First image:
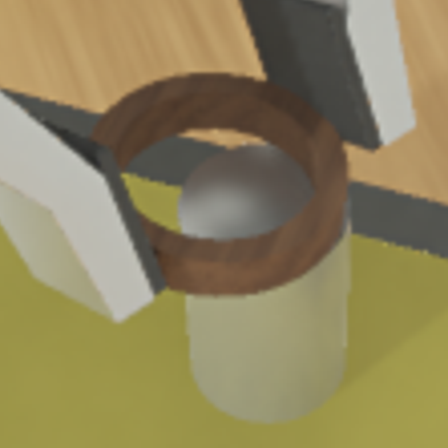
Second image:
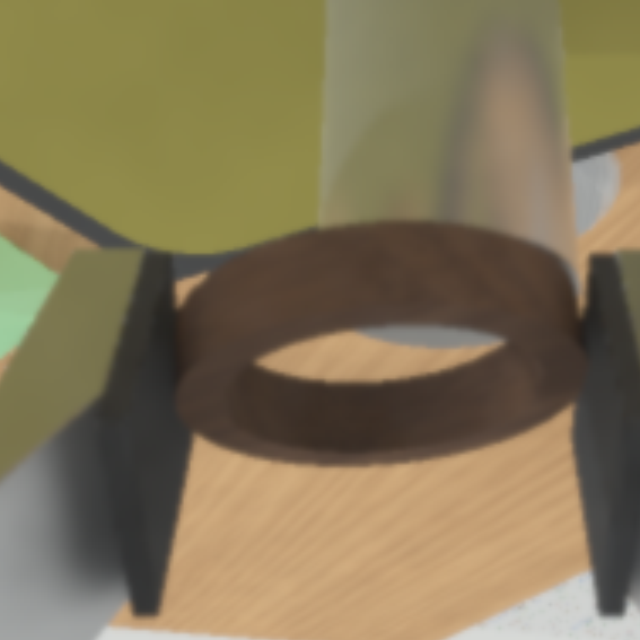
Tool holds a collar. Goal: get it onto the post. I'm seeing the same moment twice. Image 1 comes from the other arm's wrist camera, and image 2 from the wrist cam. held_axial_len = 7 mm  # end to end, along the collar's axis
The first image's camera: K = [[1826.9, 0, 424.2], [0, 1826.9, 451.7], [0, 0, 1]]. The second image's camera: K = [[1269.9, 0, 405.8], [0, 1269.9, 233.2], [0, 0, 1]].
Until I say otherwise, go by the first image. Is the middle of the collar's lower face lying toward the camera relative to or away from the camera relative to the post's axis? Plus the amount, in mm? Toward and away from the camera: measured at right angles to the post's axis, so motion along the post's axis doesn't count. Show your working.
The first image: leading end at (216, 201), post at (264, 207)
The second image: leading end at (378, 319), post at (447, 293)
Let g be the gap along the axis, d the offset away from the first image's camera, and s the offset to the right in the first image
s ≈ -6.1 mm
In the first image it looks 0.9 mm out along the axis: 0.64 g + 0.77 d + 0.02 s = 0.9
In the second image it looks 2.0 mm out along the axis: 0.89 g - 0.34 d + 0.29 s = 2.0
Solving: g = 3.6 mm, d = -1.7 mm
So: toward, 1.7 mm
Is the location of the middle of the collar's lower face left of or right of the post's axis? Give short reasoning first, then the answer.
Leading end at (216, 201), post at (264, 207)
Gap along the axis ≈ 3.6 mm
Pushed straight on, it lands at (217, 219)
Its miss has a component of 47.4 px left
Scale that way ≈ 7.8 px/mm
Offset = 47.4 / 7.8 = 6.1 mm
So: left
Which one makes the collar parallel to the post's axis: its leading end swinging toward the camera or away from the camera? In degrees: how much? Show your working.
Leading end at (216, 201)
10 mm back along its center line: (218, 144)
If it were straight, that would be at (213, 147)
The difference has a component of 3.3 px away from the camera
At about 6.17 px/mm, that's 3.3 / 6.17 = 0.5 mm
Its rear end leans asin(0.5 / 10) = 3° that way, so its leading end points toward the camera
So: away, 3 degrees
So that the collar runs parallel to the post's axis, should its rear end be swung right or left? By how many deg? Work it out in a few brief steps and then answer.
Leading end at (216, 201)
10 mm back along its center line: (218, 144)
If it were straight, that would be at (213, 147)
The difference has a component of 5.5 px right
At about 8.22 px/mm, that's 5.5 / 8.22 = 0.7 mm
Its rear end leans asin(0.7 / 10) = 4° that way, so its leading end points left
So: left, 4 degrees
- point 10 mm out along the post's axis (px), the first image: (263, 155)
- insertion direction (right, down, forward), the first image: [-0.06, 0.54, 0.84]
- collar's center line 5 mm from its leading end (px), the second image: (382, 375)
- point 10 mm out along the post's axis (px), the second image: (449, 404)
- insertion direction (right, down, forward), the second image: [0.00, -0.87, 0.49]
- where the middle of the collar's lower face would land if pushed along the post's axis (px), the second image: (378, 280)
